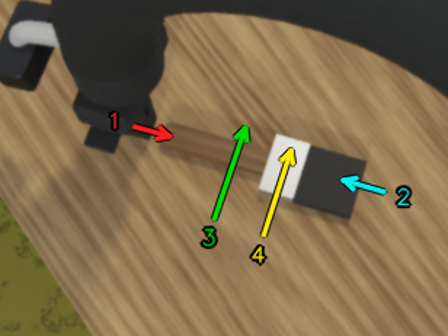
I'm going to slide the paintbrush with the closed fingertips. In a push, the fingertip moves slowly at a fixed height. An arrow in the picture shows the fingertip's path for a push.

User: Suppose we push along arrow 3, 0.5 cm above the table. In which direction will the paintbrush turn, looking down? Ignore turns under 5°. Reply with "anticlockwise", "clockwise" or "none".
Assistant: clockwise
